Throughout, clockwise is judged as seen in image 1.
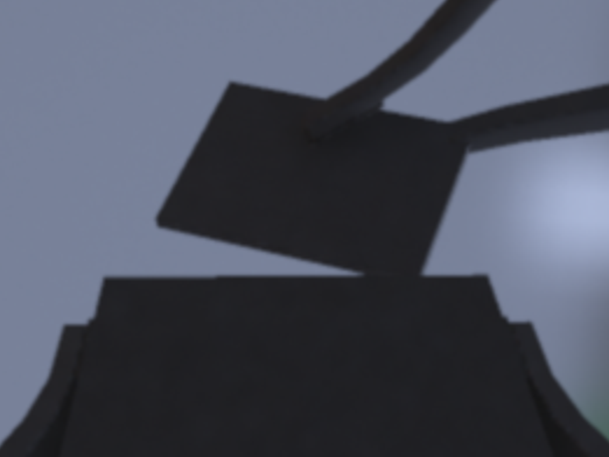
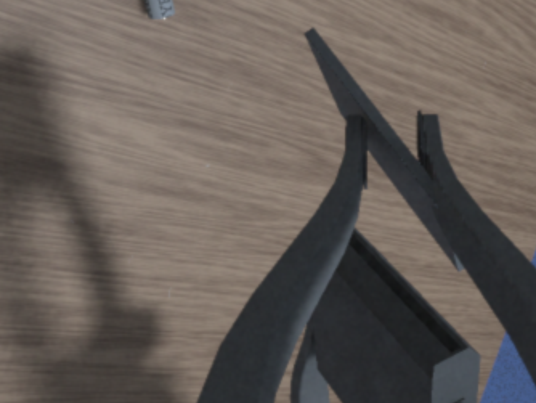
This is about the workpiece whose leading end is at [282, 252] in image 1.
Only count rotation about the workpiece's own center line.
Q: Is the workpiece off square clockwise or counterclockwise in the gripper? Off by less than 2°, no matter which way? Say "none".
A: clockwise
